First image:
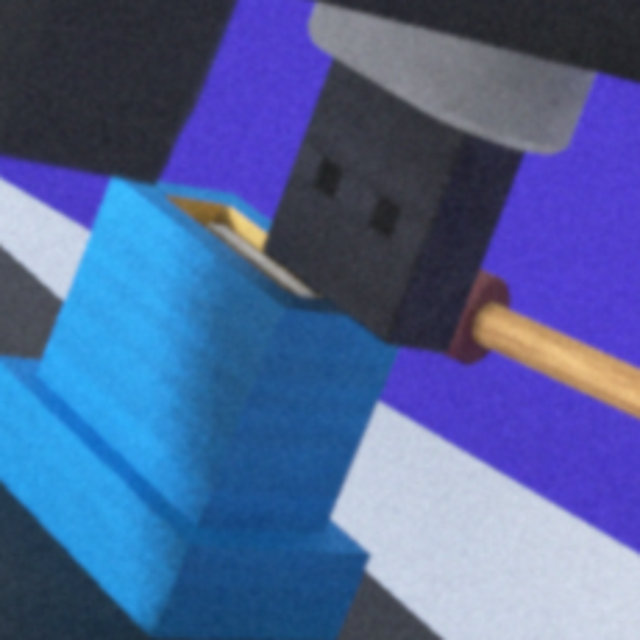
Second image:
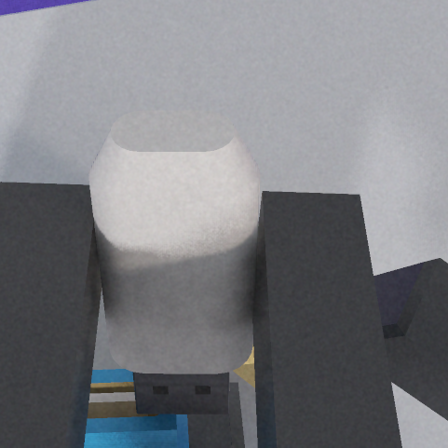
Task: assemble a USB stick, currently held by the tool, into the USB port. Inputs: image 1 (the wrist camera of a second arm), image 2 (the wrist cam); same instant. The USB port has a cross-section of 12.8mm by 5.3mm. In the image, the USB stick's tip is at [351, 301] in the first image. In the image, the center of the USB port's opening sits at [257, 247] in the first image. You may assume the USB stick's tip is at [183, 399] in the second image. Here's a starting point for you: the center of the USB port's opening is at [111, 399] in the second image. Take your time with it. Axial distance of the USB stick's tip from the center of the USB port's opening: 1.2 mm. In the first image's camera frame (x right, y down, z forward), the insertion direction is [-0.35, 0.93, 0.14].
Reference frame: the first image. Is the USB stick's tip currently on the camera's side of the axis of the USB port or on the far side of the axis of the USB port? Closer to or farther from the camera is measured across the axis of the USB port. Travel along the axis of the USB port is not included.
Camera's side

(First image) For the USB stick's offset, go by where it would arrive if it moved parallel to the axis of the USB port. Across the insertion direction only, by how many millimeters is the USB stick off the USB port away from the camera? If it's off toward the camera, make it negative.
-7 mm
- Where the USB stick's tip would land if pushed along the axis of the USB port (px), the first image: [342, 322]
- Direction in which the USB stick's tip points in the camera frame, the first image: [-0.33, 0.94, 0.12]
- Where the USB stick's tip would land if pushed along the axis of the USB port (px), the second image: [182, 405]
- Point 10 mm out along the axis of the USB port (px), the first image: [321, 85]

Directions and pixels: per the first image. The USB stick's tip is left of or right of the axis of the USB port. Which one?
Right

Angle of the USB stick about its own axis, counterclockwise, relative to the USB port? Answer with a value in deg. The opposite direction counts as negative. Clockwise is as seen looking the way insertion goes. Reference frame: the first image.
-4
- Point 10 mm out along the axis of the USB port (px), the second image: [108, 355]

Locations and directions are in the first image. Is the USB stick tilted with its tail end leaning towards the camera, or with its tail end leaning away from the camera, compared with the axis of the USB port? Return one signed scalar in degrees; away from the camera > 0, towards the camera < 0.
+1
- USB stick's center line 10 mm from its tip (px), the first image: [416, 128]
